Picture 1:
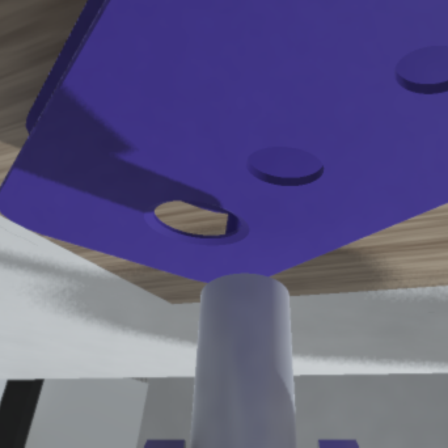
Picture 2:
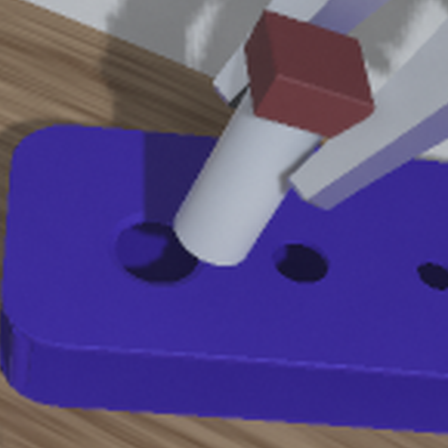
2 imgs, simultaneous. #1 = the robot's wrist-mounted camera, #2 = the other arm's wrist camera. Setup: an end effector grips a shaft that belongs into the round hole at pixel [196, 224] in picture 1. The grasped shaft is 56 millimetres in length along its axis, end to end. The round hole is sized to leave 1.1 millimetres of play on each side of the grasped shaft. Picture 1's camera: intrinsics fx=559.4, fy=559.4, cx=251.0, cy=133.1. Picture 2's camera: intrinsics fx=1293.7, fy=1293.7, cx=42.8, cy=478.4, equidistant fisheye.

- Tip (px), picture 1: (244, 297)
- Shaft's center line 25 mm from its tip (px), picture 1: (243, 425)
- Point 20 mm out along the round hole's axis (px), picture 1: (181, 311)
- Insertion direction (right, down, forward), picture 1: [0.11, -0.83, 0.54]
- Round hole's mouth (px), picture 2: (157, 248)
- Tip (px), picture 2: (211, 234)
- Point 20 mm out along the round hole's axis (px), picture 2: (169, 191)
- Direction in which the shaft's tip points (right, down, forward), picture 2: [-0.30, 0.51, 0.81]
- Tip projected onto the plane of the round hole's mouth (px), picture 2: (200, 280)
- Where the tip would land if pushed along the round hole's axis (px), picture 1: (253, 223)
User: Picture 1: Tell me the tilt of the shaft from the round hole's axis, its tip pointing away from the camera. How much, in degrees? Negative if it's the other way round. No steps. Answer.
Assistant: 13.1
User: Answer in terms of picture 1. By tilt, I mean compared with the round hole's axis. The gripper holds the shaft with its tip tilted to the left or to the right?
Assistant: The tip is tilted to the left.
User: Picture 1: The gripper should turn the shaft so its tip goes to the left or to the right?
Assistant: So the tip goes to the right.
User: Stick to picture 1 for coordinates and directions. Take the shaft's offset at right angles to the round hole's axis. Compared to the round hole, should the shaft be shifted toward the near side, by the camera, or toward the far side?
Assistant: Toward the far side, 4.9 mm.
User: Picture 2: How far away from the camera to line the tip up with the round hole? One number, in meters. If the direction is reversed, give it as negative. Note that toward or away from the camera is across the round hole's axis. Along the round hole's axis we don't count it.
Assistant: 0.0071
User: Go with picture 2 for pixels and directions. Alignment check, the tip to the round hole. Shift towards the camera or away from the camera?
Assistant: Away
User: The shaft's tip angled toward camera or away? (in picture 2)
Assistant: toward
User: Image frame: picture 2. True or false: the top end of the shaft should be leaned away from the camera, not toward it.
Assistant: False
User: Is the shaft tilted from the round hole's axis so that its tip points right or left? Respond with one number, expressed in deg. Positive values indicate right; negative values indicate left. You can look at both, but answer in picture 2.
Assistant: -13.2
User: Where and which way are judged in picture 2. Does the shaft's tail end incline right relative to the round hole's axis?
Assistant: Yes
